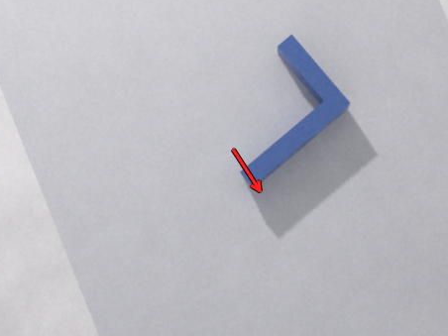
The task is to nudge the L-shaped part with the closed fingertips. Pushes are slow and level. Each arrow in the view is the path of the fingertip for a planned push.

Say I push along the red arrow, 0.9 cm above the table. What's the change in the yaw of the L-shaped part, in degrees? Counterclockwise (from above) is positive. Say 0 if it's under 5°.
16
